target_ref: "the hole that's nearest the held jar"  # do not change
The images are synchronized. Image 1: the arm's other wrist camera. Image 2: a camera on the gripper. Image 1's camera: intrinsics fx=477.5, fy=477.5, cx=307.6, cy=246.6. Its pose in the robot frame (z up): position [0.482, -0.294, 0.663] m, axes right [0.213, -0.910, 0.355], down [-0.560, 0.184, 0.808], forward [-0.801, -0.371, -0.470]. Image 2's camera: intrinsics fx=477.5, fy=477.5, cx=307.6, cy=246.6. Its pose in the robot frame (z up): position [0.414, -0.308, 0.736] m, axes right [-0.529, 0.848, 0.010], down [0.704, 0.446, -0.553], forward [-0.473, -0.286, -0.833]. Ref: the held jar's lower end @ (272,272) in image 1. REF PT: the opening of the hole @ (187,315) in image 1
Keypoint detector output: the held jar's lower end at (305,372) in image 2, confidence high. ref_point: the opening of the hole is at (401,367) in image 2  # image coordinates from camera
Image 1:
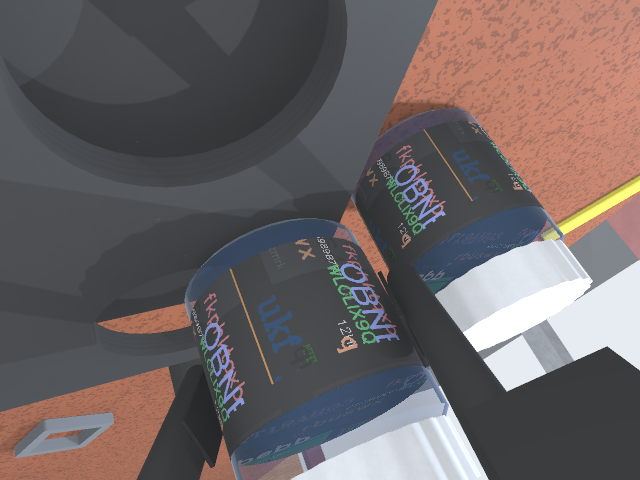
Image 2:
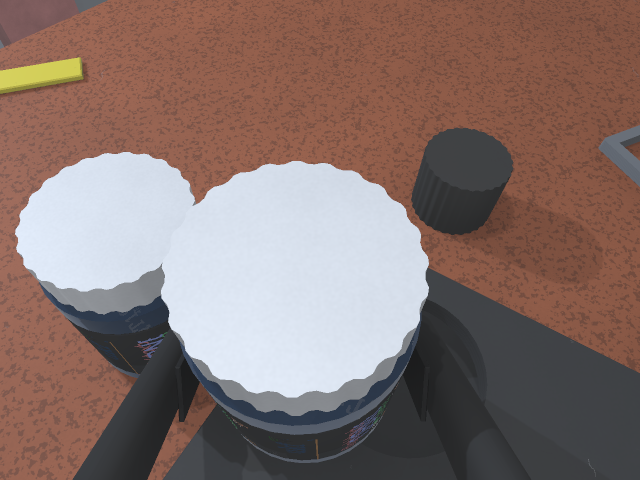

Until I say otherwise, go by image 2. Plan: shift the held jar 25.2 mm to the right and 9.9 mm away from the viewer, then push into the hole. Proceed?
No. Tilt the held jar's back end 3° away from the viewer, pivoting on its leading end. Then make that move, and push it straight in.
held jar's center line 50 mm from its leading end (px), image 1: (353,464)
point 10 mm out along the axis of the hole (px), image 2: (407,354)
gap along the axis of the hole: 1.3 mm
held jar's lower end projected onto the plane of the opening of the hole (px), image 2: (305,373)
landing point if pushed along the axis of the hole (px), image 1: (270,268)
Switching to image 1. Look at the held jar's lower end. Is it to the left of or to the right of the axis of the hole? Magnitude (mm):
right, 24.8 mm
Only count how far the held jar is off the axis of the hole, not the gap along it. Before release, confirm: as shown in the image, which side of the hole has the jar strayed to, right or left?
Right
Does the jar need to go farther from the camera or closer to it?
Farther from the camera, by 10.8 mm.
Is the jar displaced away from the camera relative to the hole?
No
